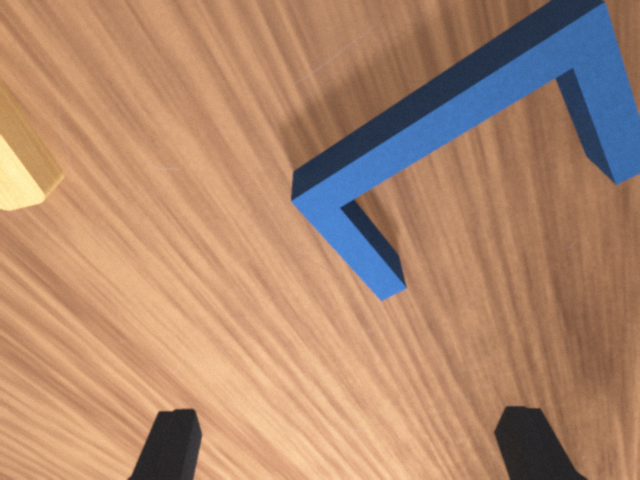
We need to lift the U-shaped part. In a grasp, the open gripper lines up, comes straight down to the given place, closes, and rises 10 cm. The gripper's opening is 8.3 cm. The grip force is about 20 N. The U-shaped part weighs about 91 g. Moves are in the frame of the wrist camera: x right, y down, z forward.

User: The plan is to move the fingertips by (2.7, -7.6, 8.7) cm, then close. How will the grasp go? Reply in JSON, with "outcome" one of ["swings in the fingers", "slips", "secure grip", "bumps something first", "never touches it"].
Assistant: {"outcome": "bumps something first"}

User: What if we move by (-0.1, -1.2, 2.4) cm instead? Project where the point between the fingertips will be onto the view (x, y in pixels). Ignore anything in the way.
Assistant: (341, 356)
